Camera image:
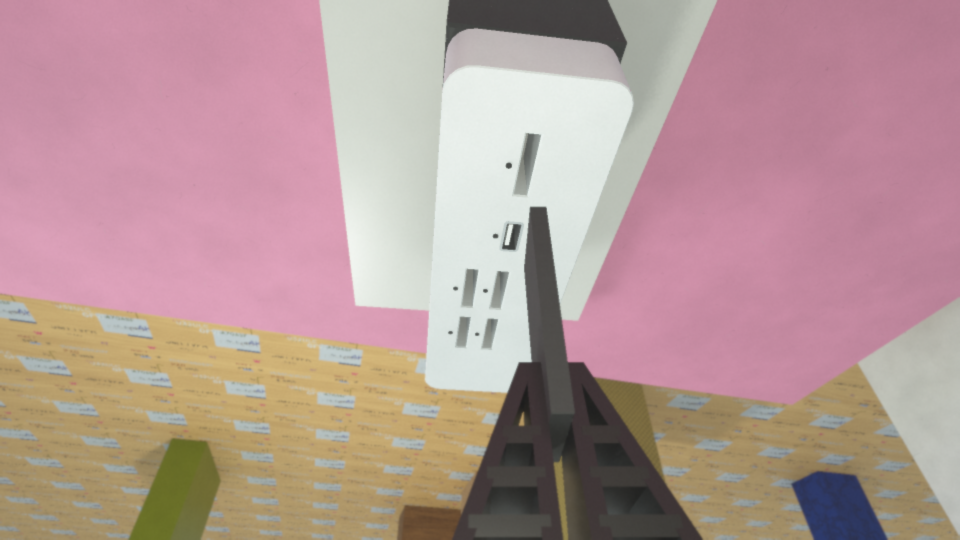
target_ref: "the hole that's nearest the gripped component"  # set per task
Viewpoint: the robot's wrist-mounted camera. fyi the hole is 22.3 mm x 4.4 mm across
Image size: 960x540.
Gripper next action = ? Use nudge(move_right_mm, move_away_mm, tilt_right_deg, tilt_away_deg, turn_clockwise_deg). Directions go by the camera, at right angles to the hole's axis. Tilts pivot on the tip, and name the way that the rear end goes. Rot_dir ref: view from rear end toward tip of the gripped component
nudge(0.0, 0.0, 0, 0, 6)
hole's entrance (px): [526, 166]
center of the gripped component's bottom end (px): [534, 238]
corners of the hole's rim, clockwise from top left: [526, 133], [541, 135], [527, 196], [513, 195]
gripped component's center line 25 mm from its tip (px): [542, 316]
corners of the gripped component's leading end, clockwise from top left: [529, 206], [546, 206], [538, 267], [523, 267]
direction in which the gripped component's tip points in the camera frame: [0.00, -0.74, 0.67]
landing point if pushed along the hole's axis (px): [526, 166]
